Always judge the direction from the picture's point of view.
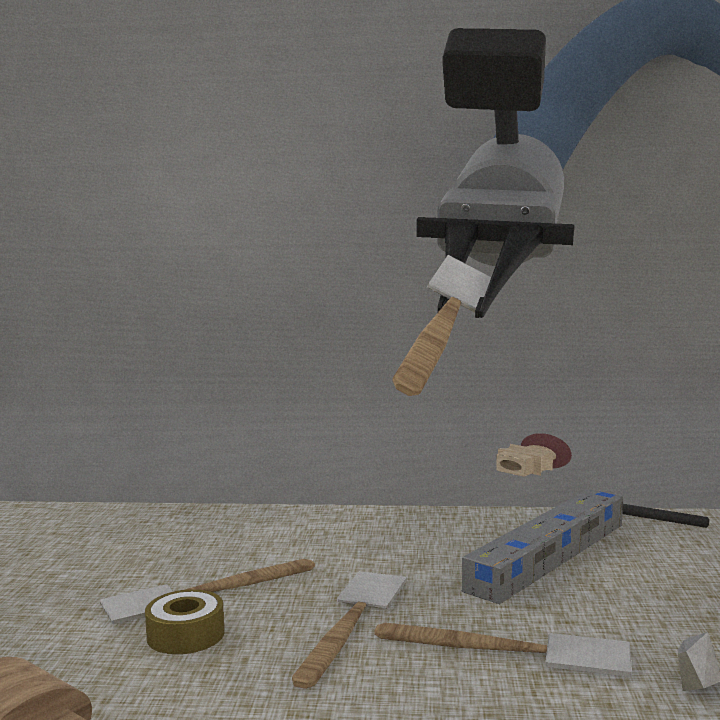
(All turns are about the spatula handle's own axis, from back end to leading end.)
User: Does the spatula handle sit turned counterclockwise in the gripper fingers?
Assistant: No
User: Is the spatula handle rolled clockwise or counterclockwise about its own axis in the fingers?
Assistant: Clockwise
